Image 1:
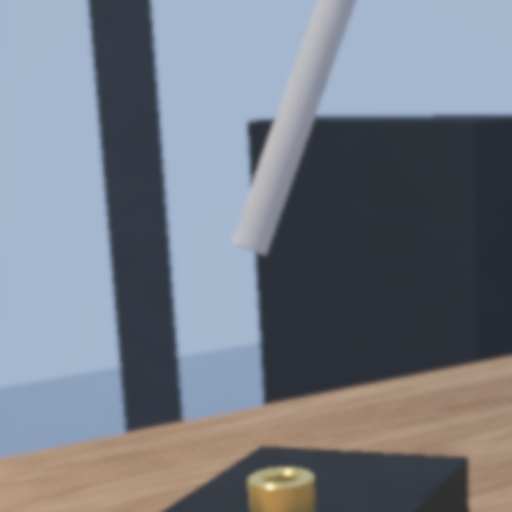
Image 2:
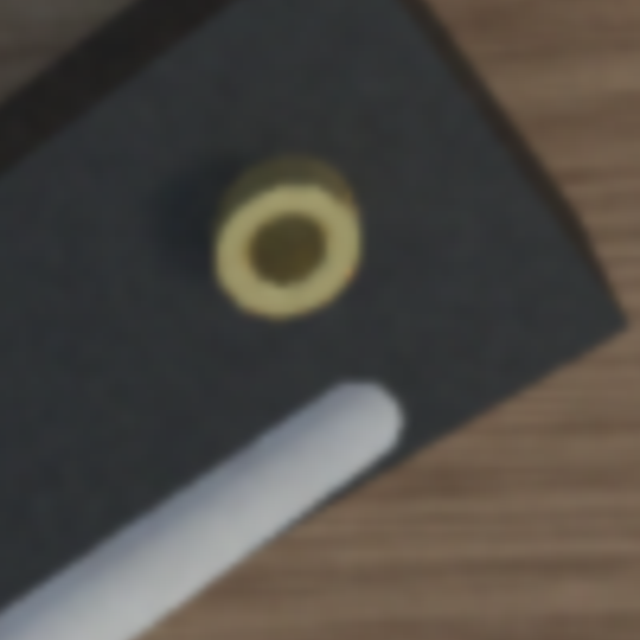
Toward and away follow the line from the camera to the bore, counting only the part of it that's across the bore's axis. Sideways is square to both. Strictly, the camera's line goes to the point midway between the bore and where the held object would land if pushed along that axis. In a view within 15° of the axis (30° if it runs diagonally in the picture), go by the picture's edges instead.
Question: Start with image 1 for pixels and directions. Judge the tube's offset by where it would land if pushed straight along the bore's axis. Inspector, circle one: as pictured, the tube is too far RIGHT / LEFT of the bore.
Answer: Left
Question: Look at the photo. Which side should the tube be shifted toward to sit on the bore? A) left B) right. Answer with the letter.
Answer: B
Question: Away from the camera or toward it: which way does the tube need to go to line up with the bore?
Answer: away
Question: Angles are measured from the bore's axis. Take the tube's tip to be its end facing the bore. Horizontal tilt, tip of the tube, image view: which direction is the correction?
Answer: Right
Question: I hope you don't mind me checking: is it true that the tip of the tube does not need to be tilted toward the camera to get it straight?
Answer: Yes
